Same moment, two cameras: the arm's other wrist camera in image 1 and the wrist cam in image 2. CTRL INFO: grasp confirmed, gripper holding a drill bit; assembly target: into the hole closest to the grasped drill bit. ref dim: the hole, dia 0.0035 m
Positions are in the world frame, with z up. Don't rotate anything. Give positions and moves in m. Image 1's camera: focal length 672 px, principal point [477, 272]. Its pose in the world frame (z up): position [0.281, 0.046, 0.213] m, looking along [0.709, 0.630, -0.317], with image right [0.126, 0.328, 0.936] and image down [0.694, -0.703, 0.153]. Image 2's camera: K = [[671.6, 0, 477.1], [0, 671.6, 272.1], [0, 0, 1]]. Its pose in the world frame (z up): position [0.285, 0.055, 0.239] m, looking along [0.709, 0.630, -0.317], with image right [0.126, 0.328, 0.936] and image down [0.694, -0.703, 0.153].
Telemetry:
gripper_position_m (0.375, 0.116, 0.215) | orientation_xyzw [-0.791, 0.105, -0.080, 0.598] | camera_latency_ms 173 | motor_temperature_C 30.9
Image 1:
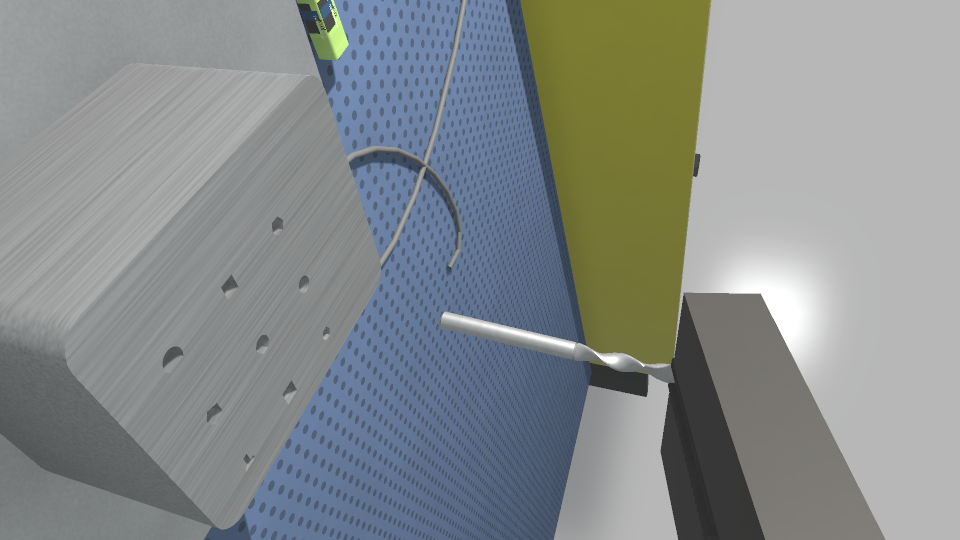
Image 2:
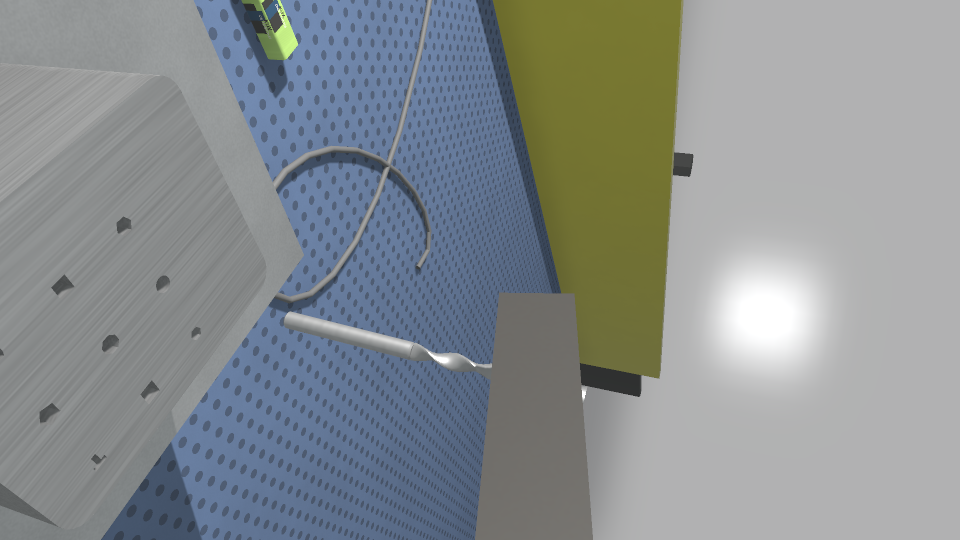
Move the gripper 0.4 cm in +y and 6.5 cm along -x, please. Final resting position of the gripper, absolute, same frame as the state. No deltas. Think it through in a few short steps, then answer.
Now at (0.375, 0.116, 0.215)
Move by (-0.065, 0.004, 0.000)
x: 0.375 - 0.065 = 0.310
y: 0.116 + 0.004 = 0.120
z: 0.215 + 0.000 = 0.215
Answer: (0.310, 0.120, 0.215)
